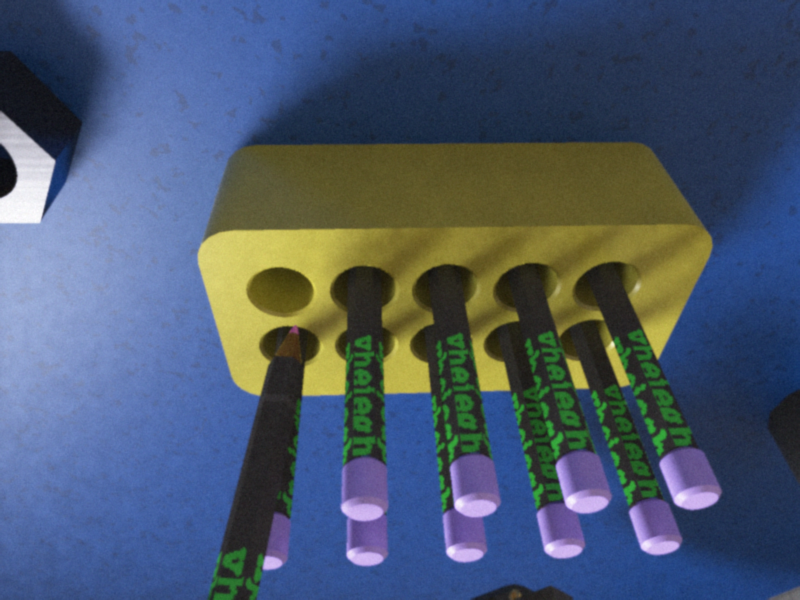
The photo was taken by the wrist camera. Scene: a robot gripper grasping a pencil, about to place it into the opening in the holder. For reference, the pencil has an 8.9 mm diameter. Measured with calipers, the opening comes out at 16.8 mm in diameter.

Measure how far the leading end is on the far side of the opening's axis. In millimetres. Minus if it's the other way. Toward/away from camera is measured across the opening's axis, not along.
2.1
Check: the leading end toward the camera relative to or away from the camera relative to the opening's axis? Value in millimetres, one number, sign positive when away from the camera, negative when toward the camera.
2.1
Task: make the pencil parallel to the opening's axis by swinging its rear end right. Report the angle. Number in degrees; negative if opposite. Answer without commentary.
5
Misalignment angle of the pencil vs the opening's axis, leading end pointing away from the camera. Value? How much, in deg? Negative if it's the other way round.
-4
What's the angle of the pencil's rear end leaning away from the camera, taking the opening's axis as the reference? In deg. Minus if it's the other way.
4
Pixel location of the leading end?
(295,326)
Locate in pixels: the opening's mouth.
(281,293)
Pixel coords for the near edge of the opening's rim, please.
(284,269)
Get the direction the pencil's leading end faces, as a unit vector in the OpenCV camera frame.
[0.06, -0.73, 0.68]
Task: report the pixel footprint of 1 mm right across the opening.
3.9
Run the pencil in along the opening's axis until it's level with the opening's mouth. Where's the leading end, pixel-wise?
(298,300)
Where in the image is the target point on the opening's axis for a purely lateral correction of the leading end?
(278,318)
